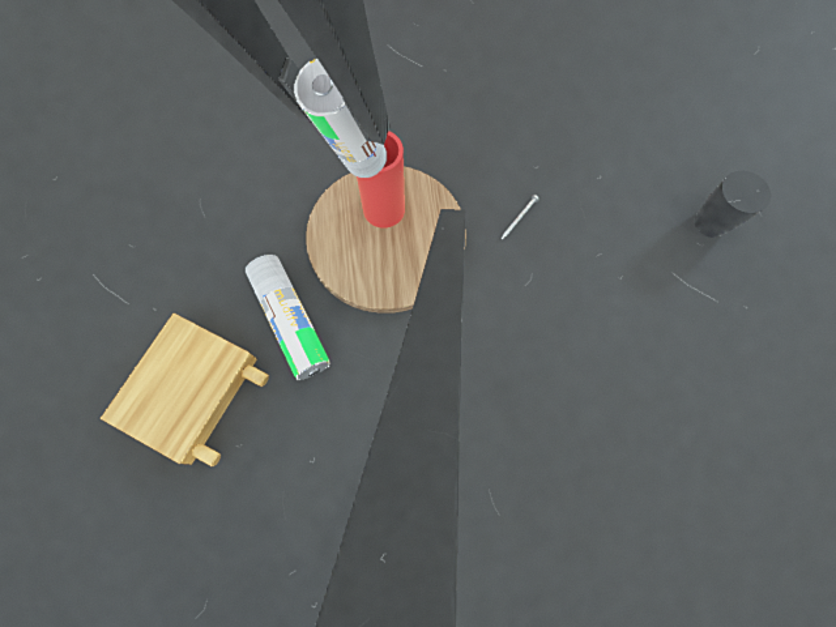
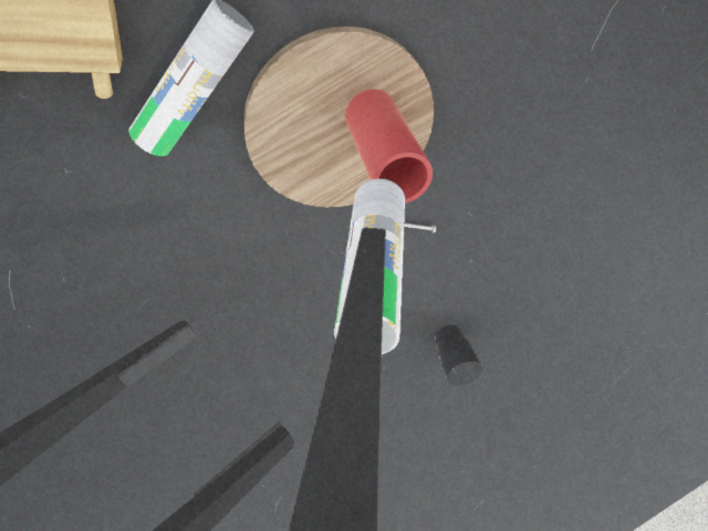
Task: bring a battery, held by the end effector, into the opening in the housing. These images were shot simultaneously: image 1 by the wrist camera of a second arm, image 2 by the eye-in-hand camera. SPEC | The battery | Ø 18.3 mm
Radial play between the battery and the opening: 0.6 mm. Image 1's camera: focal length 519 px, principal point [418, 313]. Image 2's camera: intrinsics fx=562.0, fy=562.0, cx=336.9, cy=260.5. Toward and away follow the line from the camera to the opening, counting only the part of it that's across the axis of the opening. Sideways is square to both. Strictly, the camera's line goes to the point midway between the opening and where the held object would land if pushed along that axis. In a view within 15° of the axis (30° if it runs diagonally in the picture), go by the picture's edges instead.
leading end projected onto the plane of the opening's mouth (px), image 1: [367, 171]
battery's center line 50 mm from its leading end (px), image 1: [335, 107]
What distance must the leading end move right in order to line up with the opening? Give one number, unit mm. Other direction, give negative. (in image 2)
+10.9
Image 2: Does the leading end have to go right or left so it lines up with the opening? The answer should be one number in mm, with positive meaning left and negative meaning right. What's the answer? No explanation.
-10.9
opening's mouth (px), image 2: [403, 179]
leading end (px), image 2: [379, 199]
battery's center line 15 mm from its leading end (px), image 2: [377, 224]
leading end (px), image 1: [365, 157]
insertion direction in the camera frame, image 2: [-0.19, -0.66, 0.73]
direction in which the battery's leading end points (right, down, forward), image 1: [0.10, 0.03, 0.99]
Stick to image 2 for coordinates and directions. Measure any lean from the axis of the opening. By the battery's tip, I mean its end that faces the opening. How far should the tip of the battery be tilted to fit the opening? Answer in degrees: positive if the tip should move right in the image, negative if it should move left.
-16°
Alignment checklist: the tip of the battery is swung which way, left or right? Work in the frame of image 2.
right
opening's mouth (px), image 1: [377, 150]
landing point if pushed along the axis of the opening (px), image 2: [372, 182]
